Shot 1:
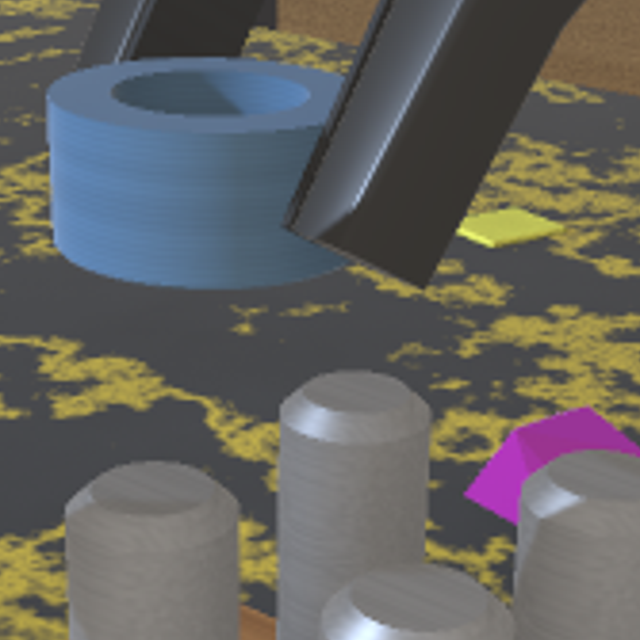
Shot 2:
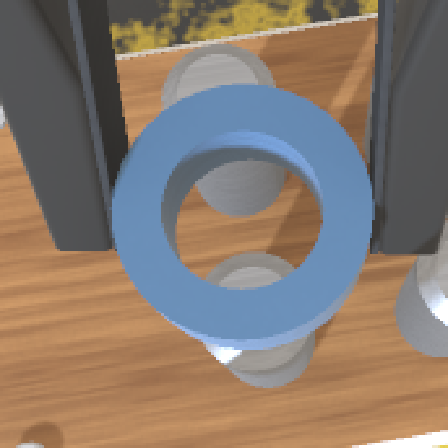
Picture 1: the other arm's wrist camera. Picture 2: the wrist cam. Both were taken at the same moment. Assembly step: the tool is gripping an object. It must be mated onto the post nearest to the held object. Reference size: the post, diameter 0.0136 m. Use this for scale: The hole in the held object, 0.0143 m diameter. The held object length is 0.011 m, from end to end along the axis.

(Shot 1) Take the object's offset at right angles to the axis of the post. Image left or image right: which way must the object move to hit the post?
Image left

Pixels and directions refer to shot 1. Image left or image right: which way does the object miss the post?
Image right

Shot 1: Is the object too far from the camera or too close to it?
Too far from the camera, by 2.8 mm.

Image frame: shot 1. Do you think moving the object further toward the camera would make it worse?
No
